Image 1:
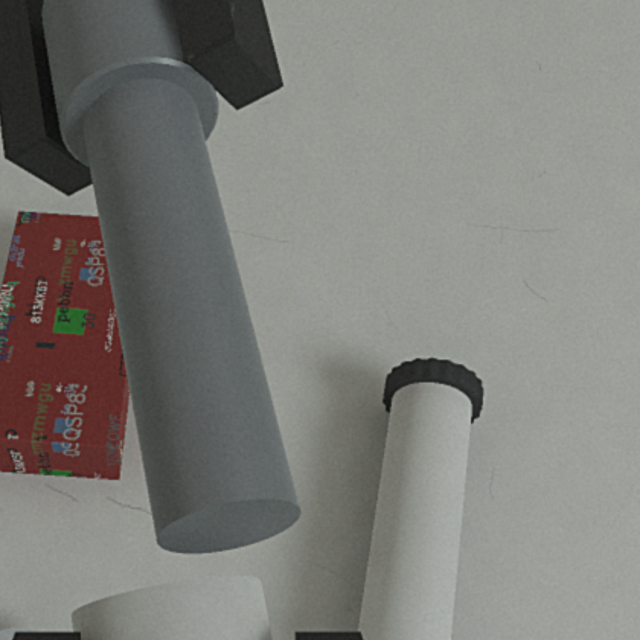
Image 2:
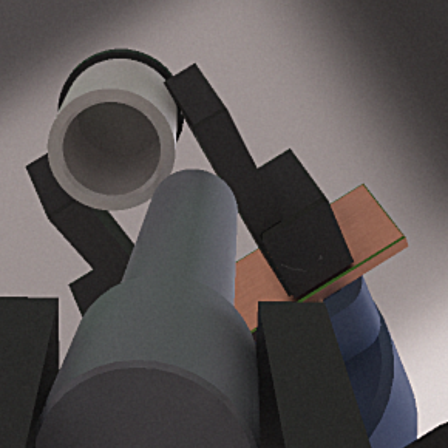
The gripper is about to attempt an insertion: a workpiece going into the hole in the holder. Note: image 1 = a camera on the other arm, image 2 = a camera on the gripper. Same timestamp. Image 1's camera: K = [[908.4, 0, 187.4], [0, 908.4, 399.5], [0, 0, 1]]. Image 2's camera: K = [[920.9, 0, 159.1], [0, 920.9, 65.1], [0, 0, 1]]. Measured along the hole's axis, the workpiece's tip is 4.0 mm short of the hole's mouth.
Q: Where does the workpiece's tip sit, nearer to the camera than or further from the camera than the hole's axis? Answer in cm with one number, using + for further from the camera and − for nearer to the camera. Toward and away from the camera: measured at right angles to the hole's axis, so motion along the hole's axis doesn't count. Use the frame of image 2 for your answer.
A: 0.86
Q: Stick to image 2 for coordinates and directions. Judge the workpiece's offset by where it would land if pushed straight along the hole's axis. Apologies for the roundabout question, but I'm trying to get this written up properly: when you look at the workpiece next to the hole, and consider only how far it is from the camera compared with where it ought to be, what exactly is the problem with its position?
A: It's too far from the camera
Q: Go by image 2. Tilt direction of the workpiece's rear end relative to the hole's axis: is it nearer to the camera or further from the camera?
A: nearer
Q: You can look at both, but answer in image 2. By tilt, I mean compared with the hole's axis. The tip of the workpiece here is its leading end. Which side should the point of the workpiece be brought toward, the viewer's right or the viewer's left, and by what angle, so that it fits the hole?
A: The viewer's left, 4°
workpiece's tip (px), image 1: [229, 528]
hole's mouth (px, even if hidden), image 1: [166, 599]
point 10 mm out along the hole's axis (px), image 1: [153, 521]
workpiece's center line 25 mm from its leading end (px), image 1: [187, 335]
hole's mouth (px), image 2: [111, 150]
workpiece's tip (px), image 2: [193, 211]
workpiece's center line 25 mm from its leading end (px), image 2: [184, 259]
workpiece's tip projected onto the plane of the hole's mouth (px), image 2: [193, 203]
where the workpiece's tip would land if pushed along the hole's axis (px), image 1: [236, 563]
